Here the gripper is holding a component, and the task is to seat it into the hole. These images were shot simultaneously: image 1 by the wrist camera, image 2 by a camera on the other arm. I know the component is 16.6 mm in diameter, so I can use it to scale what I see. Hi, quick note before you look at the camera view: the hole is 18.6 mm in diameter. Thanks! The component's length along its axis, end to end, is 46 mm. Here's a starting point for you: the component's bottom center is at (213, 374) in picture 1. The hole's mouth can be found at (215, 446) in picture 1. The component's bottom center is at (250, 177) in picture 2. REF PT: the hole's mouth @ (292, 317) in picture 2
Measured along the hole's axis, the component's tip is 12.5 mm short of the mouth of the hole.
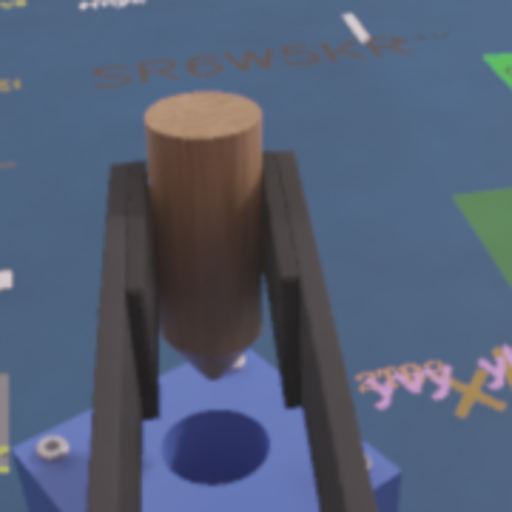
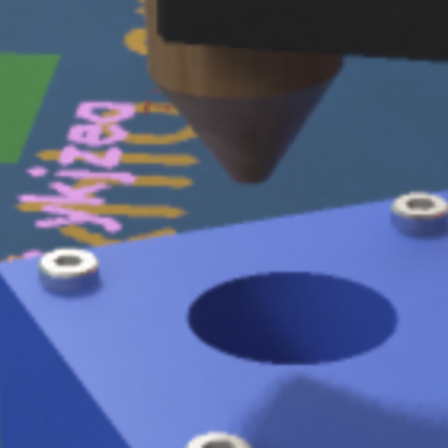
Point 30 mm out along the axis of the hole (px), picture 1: (202, 305)
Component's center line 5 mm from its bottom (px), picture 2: (248, 121)
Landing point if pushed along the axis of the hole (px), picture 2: (248, 309)
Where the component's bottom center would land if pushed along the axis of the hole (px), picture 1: (218, 429)
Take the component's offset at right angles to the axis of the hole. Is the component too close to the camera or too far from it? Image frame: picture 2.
Too far
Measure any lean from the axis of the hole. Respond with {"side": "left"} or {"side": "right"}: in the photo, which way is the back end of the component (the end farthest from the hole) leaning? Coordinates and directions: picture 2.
{"side": "left"}
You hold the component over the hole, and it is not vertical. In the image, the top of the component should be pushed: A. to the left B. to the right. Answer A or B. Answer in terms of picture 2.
B
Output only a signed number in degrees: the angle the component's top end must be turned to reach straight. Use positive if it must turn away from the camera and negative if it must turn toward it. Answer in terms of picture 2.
-2.3
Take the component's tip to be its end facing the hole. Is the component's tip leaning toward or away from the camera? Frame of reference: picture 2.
It's leaning toward the camera.
